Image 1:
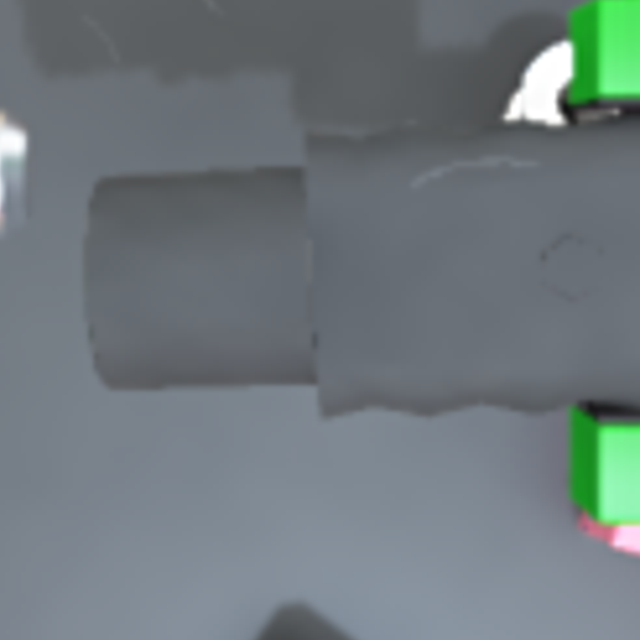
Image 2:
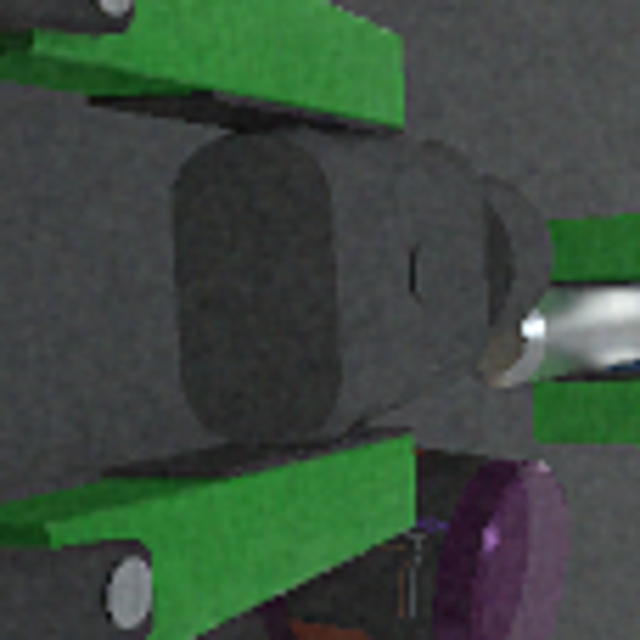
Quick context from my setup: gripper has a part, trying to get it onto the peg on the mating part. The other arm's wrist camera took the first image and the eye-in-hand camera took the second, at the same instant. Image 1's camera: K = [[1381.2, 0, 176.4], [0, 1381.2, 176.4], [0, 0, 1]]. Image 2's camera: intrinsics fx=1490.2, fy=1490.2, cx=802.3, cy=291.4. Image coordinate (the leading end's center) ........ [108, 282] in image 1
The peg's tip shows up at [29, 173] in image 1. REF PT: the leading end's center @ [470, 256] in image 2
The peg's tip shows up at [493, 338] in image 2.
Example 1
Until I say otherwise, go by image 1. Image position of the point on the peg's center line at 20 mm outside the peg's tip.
[224, 173]
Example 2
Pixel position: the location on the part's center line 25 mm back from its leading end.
[355, 272]
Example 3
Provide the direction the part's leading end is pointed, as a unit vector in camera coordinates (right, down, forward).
[-0.98, 0.06, 0.16]
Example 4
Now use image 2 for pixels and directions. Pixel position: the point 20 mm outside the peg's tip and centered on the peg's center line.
[429, 346]
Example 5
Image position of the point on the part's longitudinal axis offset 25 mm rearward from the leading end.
[410, 265]
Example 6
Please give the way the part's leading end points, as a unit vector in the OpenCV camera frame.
[0.05, -0.07, 1.00]
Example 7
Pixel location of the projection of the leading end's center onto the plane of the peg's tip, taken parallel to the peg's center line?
[495, 256]
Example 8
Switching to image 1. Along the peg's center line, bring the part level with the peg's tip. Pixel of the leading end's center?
[28, 282]
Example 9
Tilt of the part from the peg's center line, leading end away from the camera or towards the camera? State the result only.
away
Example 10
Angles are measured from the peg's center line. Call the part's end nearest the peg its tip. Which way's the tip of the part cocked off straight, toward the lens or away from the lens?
Away
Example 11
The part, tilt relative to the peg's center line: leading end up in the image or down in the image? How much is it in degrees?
3° down
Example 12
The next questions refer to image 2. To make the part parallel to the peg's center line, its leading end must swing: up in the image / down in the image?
down
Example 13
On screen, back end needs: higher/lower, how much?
Higher, 3°
